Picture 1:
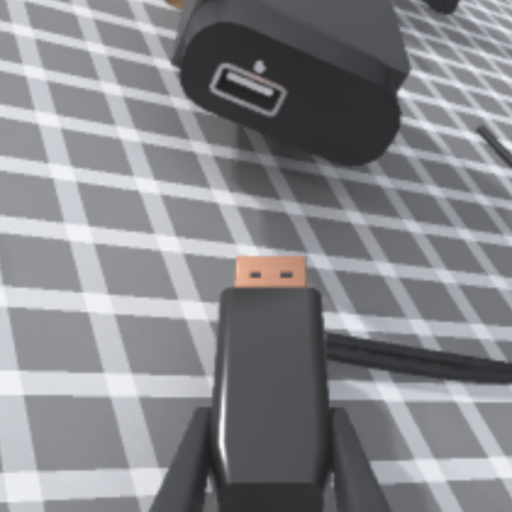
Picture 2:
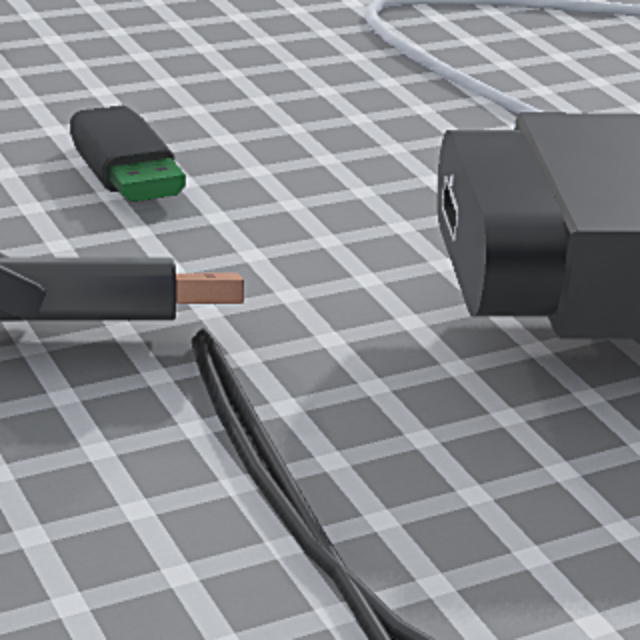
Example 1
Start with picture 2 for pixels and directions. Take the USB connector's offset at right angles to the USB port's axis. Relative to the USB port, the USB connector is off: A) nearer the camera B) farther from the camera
A
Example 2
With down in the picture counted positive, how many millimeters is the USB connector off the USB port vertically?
14.6 mm
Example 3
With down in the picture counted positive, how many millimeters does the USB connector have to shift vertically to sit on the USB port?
-14.6 mm
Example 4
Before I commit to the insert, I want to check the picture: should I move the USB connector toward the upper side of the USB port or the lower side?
Move it toward the upper side in the picture.
